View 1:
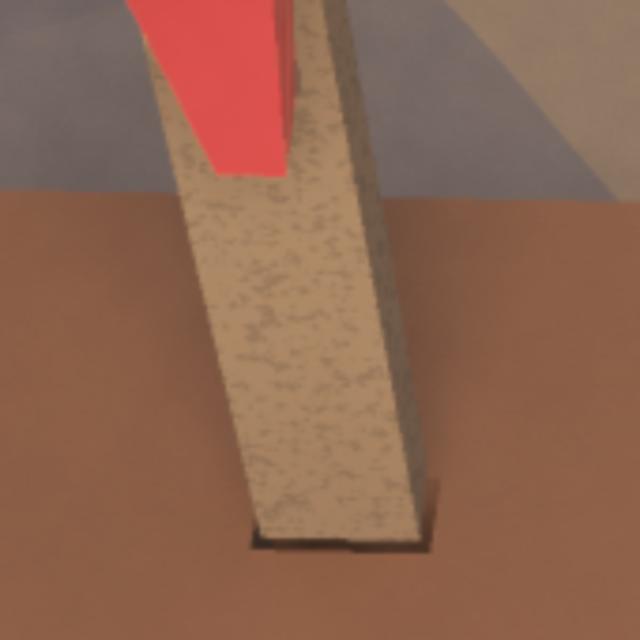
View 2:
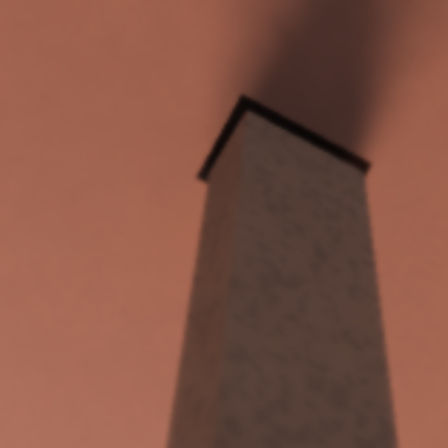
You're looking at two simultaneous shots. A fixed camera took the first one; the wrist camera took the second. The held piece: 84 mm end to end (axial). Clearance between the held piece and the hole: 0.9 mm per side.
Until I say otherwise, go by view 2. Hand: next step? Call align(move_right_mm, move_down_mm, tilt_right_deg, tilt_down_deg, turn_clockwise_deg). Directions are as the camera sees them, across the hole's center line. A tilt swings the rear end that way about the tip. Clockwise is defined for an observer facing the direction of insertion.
align(-0.1, 0.1, 8, -14, 0)
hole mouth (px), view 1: (346, 513)
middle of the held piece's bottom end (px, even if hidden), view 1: (345, 503)
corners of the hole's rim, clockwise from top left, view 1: (264, 474), (441, 478), (430, 554), (249, 549)
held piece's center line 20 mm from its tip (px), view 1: (316, 364)
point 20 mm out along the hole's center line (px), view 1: (325, 321)
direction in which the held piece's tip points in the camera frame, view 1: [0.05, 0.55, 0.84]
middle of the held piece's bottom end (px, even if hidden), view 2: (287, 171)
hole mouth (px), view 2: (285, 170)
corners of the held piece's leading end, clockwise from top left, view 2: (248, 114), (357, 172), (324, 226), (216, 169)
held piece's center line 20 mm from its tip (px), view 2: (285, 273)
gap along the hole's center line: 1.0 mm
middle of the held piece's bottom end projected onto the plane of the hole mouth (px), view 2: (285, 169)
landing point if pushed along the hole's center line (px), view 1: (346, 512)

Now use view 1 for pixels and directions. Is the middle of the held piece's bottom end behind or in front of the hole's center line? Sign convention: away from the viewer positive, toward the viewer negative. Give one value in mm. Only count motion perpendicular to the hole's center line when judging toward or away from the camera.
0.1
